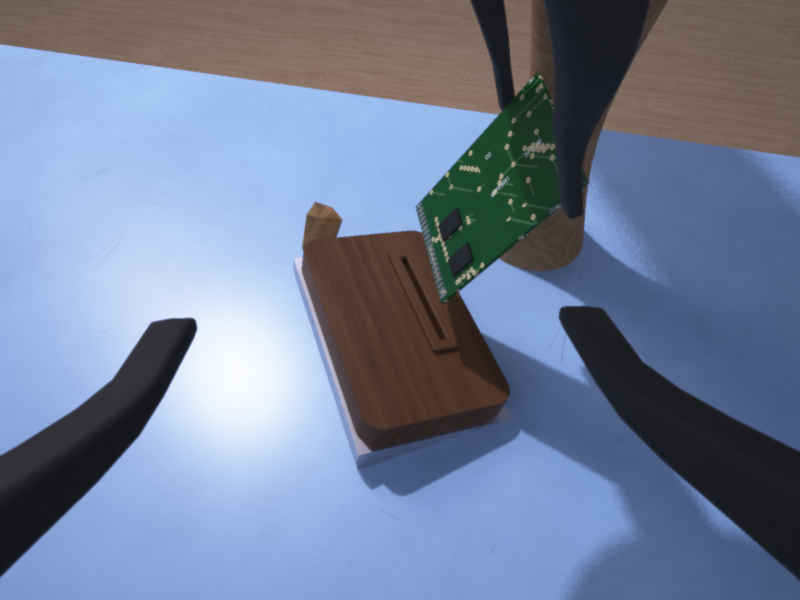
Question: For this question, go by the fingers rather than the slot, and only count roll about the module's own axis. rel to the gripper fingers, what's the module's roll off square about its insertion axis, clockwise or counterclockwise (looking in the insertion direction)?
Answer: counterclockwise

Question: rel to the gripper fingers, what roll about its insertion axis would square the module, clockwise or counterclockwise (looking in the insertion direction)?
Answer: clockwise

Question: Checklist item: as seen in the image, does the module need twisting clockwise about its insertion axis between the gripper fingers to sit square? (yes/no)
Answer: Yes

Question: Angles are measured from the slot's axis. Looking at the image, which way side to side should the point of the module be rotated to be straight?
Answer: Right

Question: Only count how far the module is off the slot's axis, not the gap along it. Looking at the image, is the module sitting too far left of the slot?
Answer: Yes

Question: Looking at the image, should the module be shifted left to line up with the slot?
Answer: No

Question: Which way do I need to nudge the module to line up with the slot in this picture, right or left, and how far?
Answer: Right, 2.8 mm

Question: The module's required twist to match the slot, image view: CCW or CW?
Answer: CCW

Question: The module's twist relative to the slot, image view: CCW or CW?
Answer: CW
